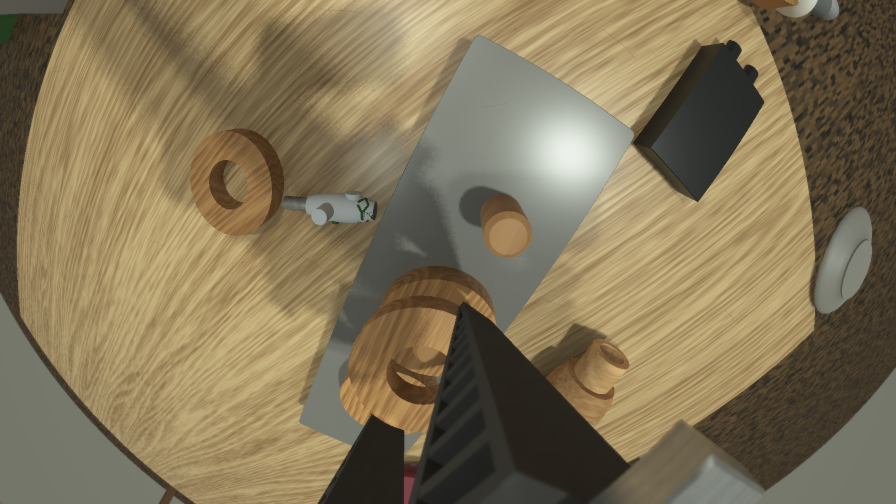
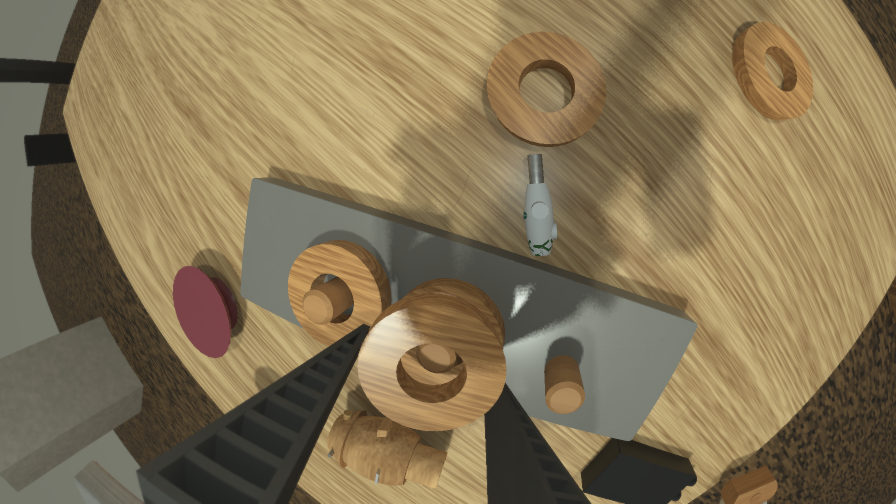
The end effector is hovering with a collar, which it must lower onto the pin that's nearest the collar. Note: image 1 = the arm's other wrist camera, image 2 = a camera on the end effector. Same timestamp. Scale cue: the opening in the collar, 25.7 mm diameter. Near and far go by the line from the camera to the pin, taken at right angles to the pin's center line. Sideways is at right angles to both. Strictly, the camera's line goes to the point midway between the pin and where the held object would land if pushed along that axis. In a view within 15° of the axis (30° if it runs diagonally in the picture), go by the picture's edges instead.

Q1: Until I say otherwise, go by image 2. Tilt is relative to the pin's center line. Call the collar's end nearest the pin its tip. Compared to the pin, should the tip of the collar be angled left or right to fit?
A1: Right.

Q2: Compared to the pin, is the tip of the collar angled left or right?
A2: Left.

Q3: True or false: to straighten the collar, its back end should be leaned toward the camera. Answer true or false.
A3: false

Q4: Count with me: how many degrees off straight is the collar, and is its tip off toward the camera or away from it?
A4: 6 degrees, away from the camera.

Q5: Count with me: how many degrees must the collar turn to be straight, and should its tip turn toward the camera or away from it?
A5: 6 degrees, toward the camera.

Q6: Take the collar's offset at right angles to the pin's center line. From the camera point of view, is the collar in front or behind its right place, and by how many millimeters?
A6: In front, 3.6 mm

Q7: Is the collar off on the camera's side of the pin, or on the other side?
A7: the camera's side
